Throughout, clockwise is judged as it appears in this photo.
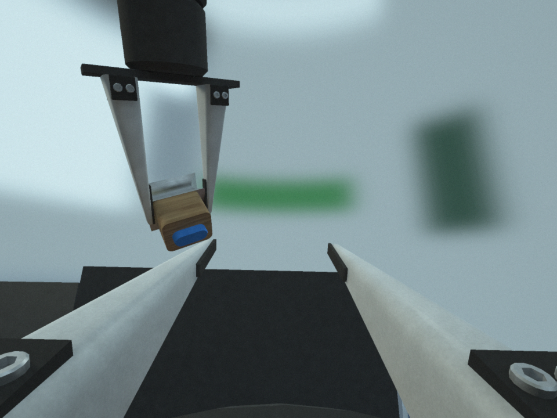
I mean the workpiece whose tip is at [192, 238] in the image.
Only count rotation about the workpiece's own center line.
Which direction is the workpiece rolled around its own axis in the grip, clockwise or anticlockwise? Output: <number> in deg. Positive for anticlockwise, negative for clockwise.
10
